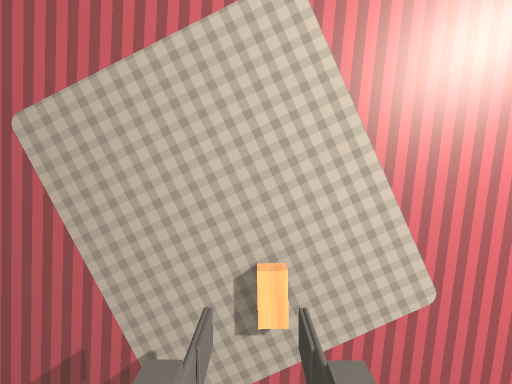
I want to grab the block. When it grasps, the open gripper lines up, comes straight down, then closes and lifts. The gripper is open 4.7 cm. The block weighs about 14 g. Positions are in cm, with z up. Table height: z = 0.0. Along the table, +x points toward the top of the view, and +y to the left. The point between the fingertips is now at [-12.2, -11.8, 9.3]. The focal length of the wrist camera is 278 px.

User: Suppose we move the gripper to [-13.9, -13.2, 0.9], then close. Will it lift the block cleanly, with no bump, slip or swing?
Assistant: Yes.

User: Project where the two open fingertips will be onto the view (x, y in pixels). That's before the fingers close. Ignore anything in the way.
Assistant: [245, 290] and [299, 290]

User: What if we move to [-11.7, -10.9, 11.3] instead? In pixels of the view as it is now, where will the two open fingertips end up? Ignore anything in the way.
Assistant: [188, 341] and [287, 342]

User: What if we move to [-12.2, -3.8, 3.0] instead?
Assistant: [122, 280] and [182, 280]

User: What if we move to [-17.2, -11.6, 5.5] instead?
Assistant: [220, 365] and [287, 365]

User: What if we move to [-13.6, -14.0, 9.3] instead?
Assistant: [252, 351] and [337, 351]

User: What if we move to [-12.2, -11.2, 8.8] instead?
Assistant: [204, 321] and [286, 322]

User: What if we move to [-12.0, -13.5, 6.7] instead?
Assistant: [245, 301] and [318, 301]
